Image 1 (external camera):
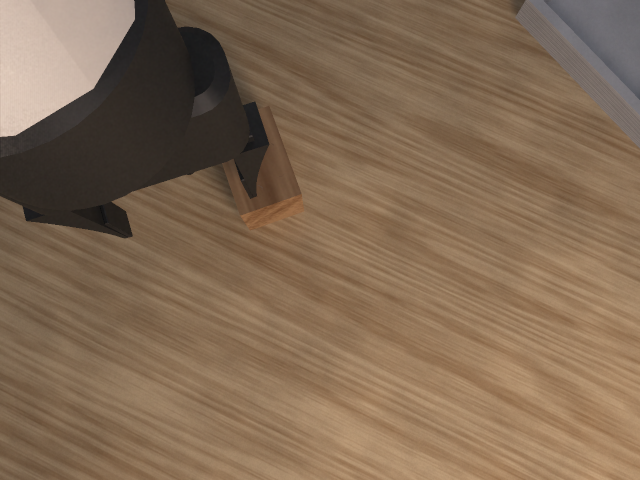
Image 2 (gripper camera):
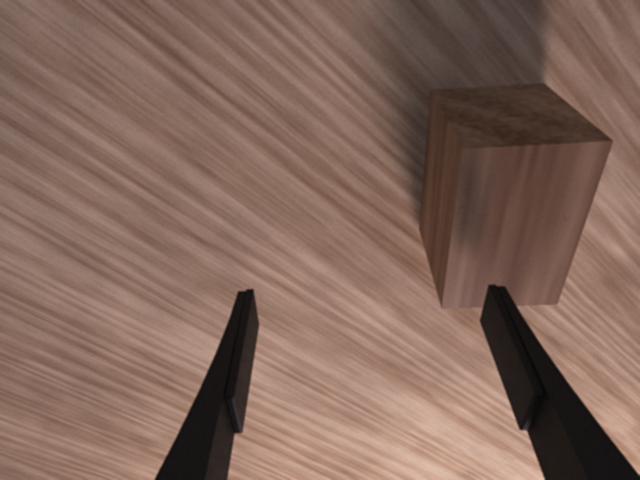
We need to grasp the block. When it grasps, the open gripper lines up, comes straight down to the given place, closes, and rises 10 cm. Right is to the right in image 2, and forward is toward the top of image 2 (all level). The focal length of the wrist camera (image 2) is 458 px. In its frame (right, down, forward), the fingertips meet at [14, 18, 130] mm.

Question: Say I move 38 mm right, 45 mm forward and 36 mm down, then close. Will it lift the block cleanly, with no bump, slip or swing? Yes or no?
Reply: Yes

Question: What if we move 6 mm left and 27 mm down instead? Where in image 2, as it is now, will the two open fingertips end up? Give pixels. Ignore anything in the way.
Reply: [247, 247] and [440, 243]

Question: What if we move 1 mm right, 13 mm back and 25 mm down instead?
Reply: [270, 282] and [457, 278]

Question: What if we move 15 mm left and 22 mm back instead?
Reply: [214, 357] and [418, 354]

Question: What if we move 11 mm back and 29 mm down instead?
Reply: [269, 271] and [453, 267]
